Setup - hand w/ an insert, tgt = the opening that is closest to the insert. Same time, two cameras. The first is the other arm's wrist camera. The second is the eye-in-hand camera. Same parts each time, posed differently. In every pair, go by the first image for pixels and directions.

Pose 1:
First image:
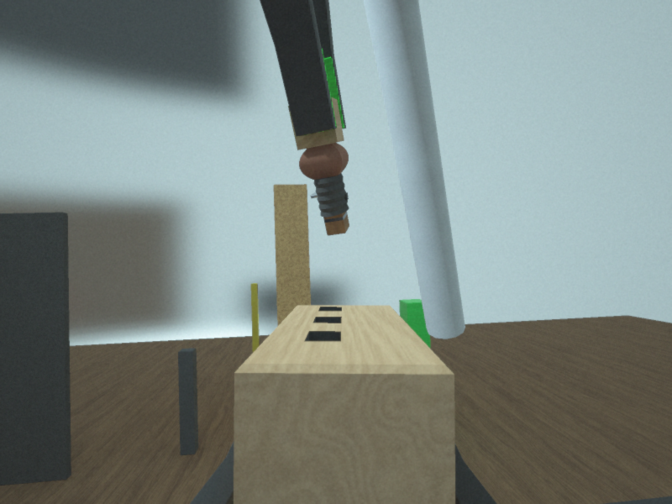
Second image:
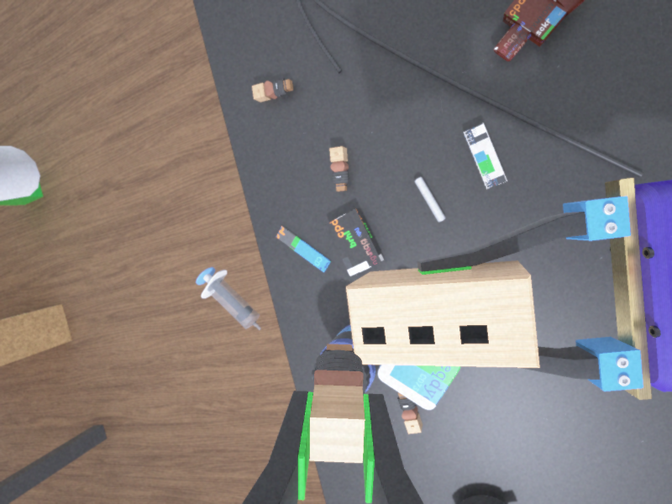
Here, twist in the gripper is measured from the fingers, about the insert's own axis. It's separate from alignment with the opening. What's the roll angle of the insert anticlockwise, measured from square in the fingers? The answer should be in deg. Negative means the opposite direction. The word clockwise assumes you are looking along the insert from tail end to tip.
0

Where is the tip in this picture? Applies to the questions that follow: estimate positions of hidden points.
(338, 231)

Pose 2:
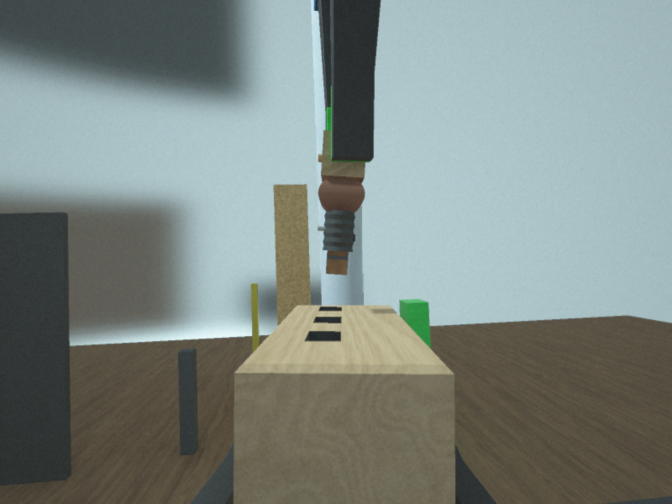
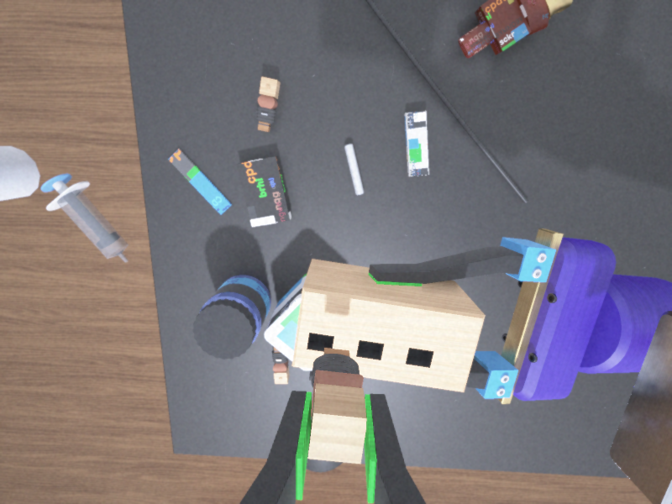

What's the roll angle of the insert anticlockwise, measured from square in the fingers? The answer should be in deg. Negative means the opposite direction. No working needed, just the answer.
-6

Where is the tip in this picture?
(336, 273)
